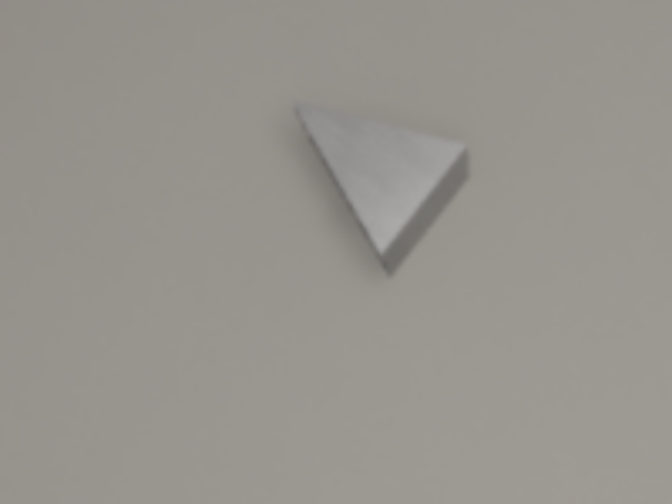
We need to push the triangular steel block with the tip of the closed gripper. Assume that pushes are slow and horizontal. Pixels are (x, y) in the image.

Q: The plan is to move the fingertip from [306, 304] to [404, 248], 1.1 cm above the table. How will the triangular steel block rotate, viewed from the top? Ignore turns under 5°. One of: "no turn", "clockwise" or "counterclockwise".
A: counterclockwise
